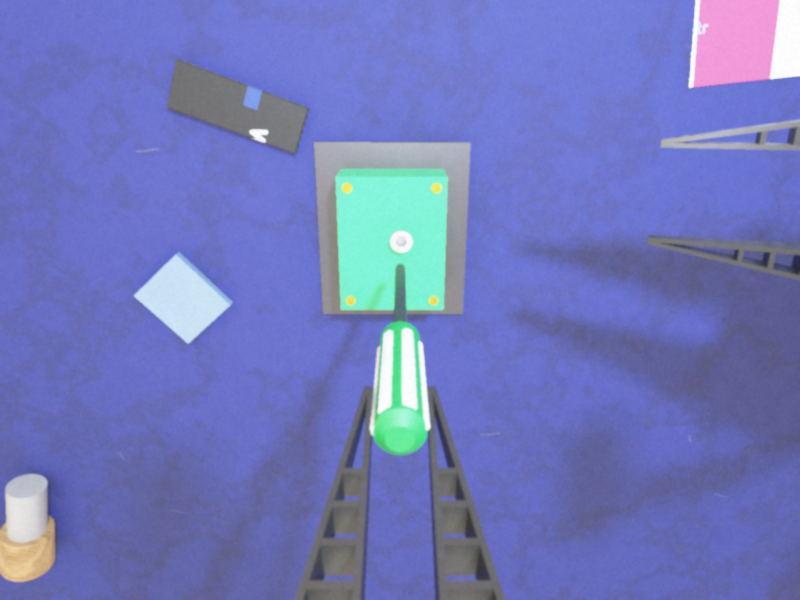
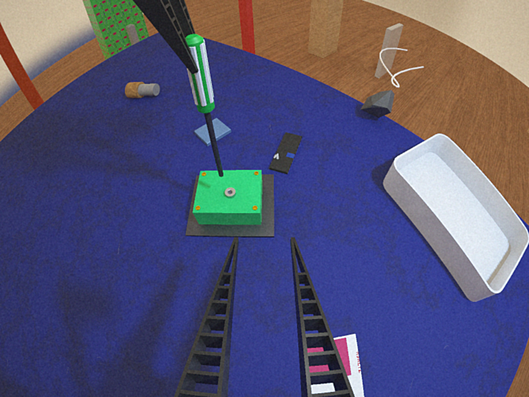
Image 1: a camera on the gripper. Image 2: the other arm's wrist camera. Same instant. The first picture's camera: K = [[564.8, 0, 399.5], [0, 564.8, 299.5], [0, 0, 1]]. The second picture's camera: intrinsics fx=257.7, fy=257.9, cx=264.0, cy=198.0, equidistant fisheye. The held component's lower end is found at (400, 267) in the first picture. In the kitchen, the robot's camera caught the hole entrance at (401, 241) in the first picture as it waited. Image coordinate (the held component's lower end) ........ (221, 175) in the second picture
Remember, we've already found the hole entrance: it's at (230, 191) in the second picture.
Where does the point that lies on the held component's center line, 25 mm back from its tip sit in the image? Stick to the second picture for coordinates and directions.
(217, 158)

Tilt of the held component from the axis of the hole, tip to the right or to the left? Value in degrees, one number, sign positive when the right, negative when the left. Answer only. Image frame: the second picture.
-1

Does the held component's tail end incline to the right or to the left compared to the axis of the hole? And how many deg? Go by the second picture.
Right, 1 degree

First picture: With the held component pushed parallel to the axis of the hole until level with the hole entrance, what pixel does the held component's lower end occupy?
(400, 250)

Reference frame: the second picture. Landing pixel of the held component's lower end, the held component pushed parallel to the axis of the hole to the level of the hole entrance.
(225, 191)

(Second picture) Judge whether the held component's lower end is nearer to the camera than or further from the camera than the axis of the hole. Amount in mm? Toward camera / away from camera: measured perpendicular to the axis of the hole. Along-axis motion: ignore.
Further, 2 mm

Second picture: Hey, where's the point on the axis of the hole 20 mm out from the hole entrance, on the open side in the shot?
(227, 180)

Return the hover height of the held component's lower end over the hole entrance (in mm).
29 mm

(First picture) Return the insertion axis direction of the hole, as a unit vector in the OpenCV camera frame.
[0.00, -0.36, 0.93]

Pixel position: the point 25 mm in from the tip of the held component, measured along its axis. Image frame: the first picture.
(400, 284)

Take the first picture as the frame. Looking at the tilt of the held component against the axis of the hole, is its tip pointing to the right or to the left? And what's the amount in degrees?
0 degrees
